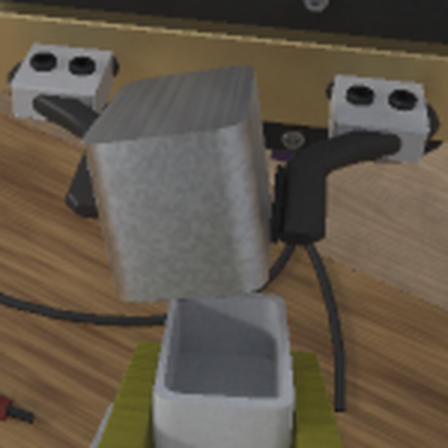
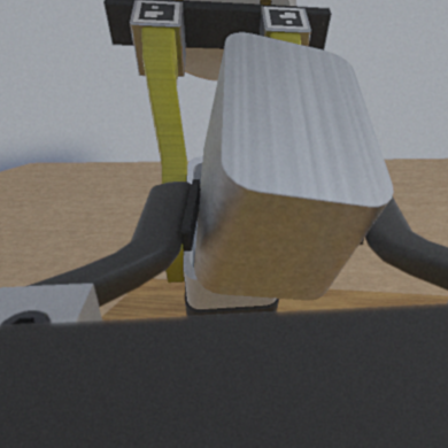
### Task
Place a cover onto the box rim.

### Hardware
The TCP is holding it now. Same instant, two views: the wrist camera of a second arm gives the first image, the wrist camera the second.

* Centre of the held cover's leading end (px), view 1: (200, 244)
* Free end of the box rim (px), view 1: (225, 341)
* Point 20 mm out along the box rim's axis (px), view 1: (230, 229)
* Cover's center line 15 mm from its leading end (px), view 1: (186, 162)
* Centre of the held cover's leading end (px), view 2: (261, 208)
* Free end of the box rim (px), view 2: (232, 210)
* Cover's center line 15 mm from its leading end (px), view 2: (282, 153)
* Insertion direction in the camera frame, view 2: [-0.11, 0.68, 0.73]
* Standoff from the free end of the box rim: 12.7 mm
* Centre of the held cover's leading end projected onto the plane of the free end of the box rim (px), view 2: (256, 245)
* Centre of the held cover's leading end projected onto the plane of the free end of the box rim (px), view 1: (198, 310)

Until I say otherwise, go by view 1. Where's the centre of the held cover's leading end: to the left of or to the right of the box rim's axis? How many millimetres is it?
4.7 mm left

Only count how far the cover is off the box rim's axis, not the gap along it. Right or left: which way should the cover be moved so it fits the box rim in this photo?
right

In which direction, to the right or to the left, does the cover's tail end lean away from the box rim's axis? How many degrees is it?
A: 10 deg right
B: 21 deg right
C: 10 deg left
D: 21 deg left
C

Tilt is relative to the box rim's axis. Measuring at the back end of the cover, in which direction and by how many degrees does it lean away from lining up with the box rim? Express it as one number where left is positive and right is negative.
+10°

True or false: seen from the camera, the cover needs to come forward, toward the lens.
True

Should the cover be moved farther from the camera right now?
No

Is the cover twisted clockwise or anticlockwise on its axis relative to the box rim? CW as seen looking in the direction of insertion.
Clockwise
